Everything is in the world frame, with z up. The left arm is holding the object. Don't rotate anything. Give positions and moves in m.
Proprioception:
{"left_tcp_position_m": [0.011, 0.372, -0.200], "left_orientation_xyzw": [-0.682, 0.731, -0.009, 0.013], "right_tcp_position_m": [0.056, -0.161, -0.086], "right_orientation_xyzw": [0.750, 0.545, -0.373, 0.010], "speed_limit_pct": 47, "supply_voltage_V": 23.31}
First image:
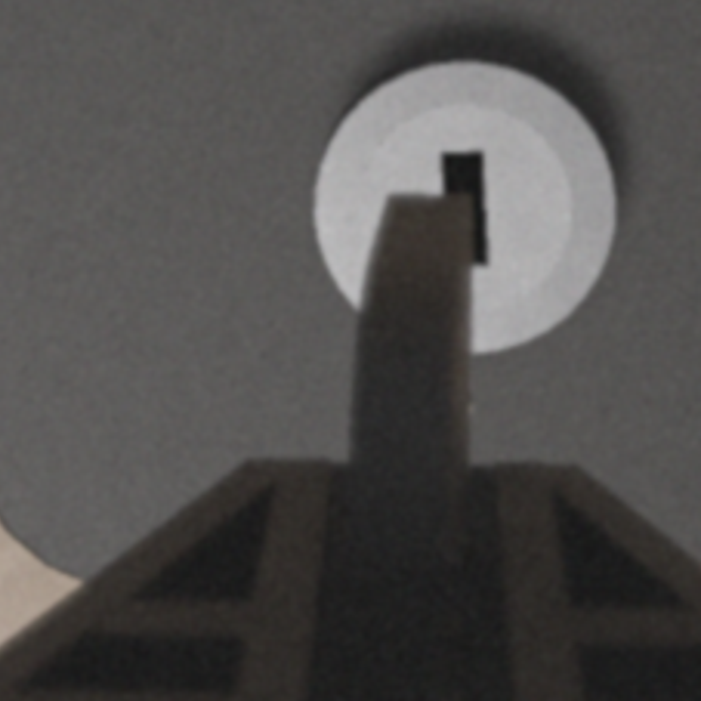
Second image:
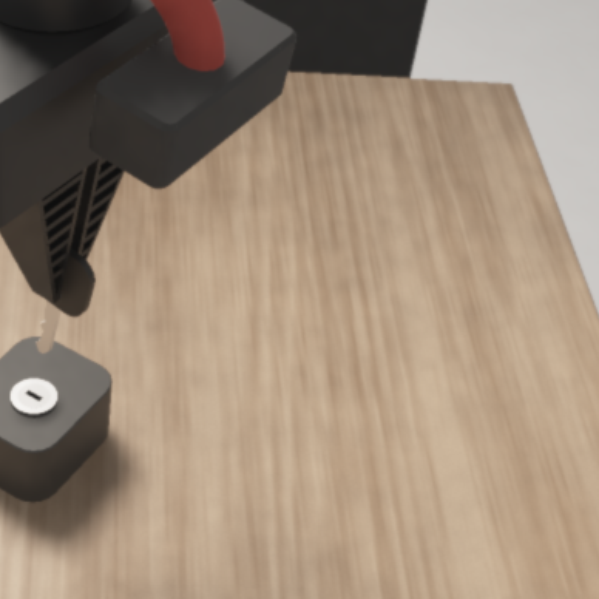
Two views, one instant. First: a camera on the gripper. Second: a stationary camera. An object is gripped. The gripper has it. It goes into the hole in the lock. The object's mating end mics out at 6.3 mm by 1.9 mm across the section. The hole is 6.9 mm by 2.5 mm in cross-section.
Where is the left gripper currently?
[0.011, 0.372, -0.200]
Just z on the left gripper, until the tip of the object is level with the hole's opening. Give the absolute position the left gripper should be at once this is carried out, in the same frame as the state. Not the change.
[0.011, 0.372, -0.225]
